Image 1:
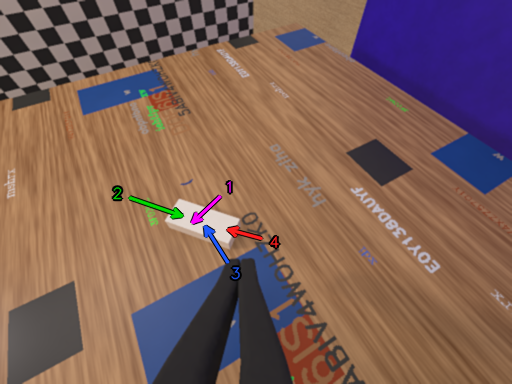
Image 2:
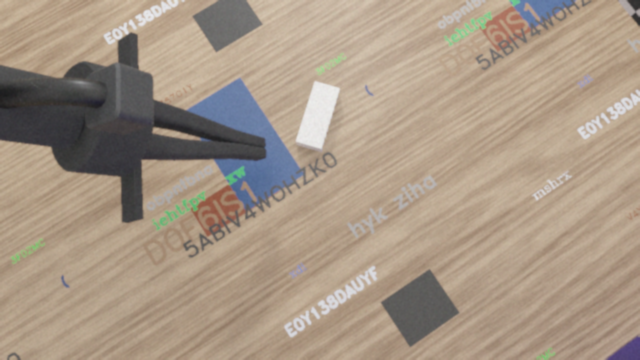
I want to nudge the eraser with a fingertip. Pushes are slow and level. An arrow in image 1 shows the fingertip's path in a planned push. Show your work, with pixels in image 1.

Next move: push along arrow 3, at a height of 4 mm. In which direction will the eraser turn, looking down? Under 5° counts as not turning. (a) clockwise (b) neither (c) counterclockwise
Center of mass: (203, 223)
Path: (227, 262) to (205, 227)
The line of the push goes through the center of mass.
The fingertip meets that side 55° from head-on, so it slides along it, and the force ends up right of the center of mass.
That turns it counterclockwise.
Answer: c
